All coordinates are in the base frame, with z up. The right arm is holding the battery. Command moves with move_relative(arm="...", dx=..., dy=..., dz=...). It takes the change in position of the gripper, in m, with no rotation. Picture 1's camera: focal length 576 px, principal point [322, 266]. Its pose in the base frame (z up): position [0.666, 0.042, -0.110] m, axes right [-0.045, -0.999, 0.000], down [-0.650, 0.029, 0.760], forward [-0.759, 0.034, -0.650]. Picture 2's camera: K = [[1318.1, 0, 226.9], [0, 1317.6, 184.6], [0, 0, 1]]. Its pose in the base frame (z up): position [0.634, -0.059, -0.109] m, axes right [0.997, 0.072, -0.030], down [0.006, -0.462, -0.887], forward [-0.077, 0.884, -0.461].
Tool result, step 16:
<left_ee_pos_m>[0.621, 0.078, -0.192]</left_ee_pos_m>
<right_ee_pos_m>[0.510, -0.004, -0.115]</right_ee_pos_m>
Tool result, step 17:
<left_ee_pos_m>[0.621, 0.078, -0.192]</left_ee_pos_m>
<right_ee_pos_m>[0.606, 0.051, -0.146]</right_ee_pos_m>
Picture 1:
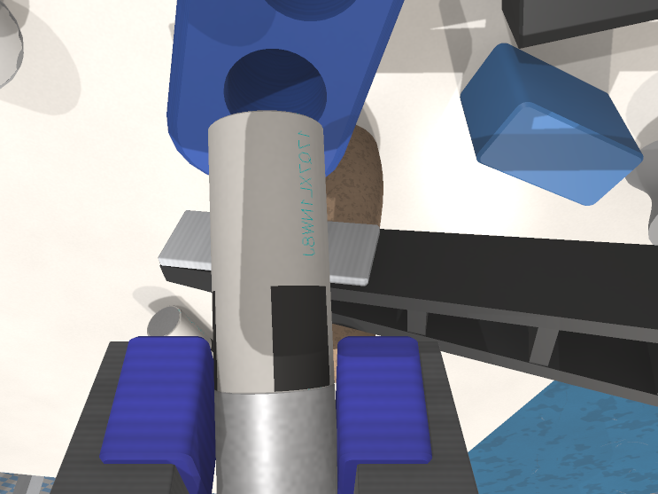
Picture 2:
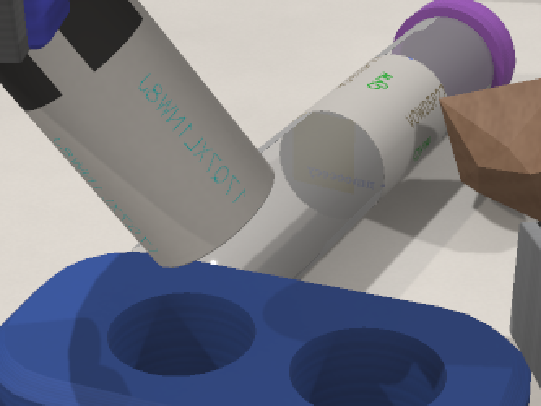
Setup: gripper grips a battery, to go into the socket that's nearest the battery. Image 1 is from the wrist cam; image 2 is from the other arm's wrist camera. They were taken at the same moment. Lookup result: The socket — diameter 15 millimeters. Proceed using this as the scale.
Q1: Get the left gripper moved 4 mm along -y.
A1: move_relative(arm="left", dx=0.000, dy=-0.004, dz=0.000)
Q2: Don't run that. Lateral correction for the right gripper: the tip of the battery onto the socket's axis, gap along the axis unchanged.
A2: move_relative(arm="right", dx=-0.004, dy=0.000, dz=0.000)
